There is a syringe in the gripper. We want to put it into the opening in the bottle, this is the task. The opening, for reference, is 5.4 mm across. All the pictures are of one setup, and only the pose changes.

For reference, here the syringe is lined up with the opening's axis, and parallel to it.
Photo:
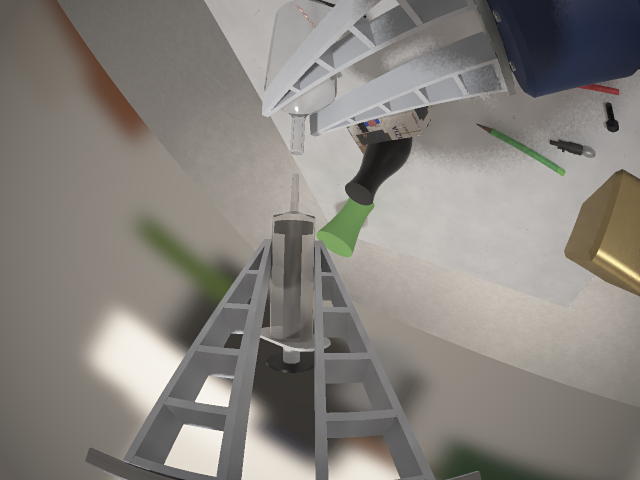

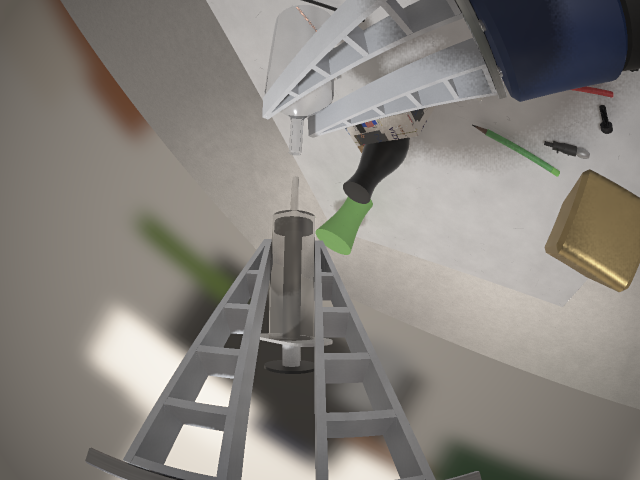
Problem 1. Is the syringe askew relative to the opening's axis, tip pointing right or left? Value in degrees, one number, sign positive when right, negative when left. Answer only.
0
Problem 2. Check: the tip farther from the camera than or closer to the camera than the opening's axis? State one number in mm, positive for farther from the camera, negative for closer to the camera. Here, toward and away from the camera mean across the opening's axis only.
-1.4
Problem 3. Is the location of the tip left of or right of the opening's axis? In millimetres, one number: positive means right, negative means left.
1.1
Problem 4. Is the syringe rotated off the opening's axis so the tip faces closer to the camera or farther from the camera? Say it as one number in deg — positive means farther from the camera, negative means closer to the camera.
10
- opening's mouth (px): (295, 153)
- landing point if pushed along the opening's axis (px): (297, 152)

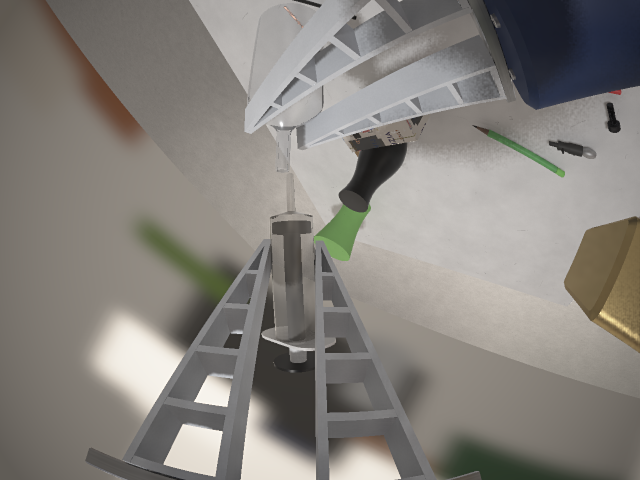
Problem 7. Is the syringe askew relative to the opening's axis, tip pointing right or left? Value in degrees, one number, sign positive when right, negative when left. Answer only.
-3
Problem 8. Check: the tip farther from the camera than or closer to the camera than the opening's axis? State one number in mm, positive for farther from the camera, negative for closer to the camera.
3.9
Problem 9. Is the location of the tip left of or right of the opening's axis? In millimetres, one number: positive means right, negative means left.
4.3
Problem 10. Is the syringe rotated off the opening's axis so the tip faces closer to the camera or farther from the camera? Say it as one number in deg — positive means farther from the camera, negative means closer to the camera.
-1
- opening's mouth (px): (282, 170)
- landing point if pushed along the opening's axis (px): (290, 173)

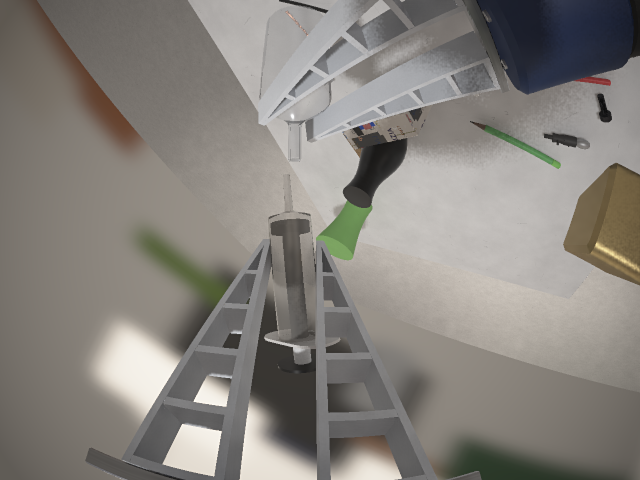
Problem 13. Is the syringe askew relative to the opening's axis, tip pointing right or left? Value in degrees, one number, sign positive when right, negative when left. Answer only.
-4
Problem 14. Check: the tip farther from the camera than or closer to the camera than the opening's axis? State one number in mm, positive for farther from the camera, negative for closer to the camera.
-0.1
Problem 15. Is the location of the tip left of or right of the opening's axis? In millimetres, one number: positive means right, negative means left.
-4.7
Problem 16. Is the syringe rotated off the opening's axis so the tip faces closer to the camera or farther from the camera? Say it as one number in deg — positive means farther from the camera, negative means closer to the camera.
2
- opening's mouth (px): (294, 160)
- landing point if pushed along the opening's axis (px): (286, 160)

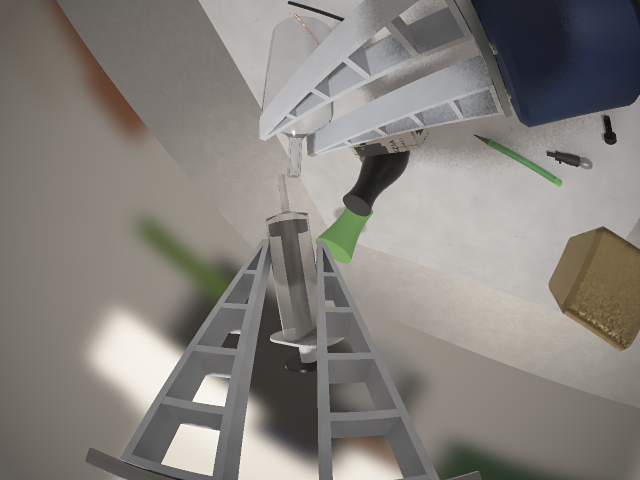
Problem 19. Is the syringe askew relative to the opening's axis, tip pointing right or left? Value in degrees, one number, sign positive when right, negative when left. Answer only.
-10
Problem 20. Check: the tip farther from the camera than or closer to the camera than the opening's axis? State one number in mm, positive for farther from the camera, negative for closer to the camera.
-5.8
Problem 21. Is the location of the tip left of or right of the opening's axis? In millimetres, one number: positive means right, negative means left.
-7.5
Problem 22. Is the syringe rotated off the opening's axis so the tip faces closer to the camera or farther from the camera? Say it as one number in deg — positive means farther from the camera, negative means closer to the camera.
1
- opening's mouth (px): (293, 176)
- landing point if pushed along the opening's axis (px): (281, 173)

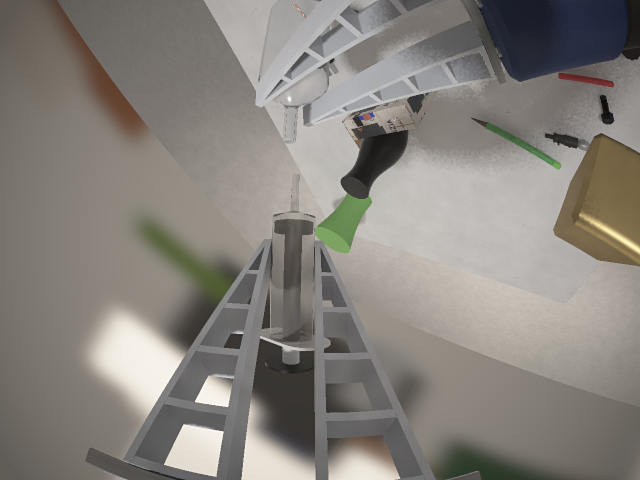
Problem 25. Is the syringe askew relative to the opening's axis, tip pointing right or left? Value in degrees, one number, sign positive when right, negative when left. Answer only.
0
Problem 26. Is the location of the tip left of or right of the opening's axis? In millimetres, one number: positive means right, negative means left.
4.9
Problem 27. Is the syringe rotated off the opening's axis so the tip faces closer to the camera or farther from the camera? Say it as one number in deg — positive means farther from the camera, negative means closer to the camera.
2
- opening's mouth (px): (289, 141)
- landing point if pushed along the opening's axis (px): (297, 141)

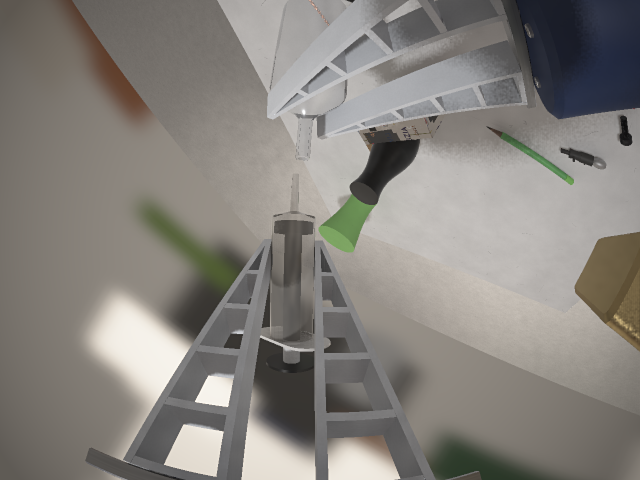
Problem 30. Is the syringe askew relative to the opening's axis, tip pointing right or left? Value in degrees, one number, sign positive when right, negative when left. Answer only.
-2
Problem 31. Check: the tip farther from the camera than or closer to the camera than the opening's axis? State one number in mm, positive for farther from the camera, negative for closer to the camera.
7.0
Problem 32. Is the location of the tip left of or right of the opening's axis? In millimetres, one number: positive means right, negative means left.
-3.1
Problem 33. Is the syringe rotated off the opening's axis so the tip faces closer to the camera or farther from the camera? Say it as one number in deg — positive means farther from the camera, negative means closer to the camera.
3
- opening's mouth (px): (302, 158)
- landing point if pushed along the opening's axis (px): (296, 162)

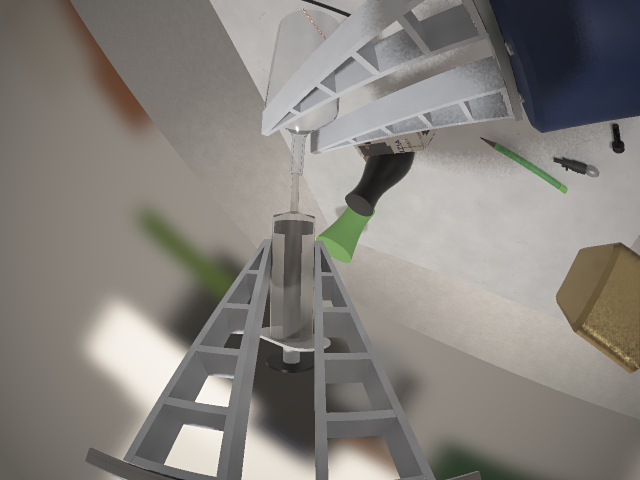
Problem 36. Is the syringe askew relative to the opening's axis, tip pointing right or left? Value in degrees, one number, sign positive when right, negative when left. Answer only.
-2
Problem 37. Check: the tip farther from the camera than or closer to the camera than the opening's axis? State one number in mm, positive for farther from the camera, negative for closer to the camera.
-1.3
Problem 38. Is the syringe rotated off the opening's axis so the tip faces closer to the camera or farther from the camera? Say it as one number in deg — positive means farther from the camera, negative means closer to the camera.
1
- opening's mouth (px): (295, 174)
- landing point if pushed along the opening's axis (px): (295, 173)
